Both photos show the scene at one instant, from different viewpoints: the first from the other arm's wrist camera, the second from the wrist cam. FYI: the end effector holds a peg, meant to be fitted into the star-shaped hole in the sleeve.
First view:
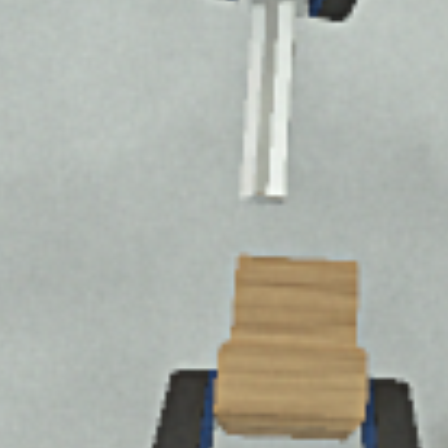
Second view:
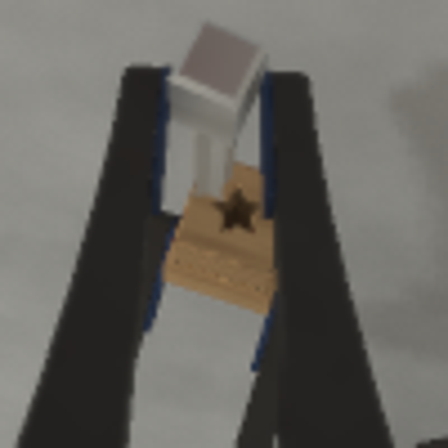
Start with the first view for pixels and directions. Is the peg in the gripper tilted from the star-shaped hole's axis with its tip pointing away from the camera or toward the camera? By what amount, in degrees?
0.8° away
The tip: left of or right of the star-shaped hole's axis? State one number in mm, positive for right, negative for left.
-6
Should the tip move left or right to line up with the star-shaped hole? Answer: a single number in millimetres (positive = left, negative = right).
-6
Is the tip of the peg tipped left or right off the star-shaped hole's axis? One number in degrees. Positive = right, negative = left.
+0.3
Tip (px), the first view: [264, 200]
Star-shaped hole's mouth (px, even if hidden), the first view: [296, 272]
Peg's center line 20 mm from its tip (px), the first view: [272, 84]
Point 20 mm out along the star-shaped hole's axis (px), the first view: [303, 150]
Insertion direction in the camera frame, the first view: [-0.04, 0.93, -0.35]
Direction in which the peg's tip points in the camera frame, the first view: [-0.03, 0.94, -0.34]
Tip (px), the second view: [209, 181]
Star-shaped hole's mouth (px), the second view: [237, 210]
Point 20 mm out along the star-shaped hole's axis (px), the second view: [244, 173]
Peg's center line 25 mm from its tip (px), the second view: [213, 128]
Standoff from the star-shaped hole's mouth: 11 mm
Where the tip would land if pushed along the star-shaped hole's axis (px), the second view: [207, 201]
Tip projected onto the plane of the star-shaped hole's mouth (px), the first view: [260, 269]
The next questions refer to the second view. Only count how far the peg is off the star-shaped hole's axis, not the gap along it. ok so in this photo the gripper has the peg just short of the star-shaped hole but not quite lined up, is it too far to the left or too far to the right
too far to the left
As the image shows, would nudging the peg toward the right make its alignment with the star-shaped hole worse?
No
